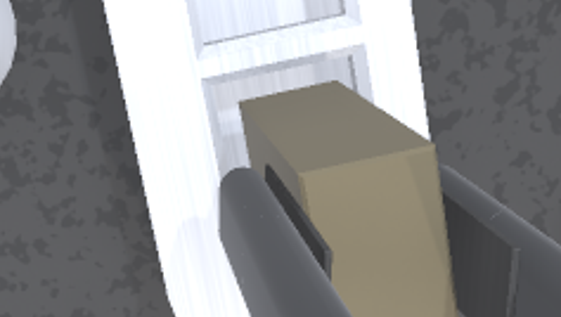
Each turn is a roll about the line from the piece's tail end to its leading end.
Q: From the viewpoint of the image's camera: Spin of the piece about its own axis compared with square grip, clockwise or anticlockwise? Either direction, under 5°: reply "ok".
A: Anticlockwise
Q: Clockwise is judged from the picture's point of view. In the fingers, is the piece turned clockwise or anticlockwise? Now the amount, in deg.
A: Anticlockwise, 11.7°
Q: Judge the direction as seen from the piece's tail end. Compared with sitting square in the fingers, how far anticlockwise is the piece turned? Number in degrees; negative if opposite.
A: 11.7
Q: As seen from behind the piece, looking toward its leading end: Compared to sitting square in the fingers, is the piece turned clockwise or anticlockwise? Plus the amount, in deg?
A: Anticlockwise, 11.7°
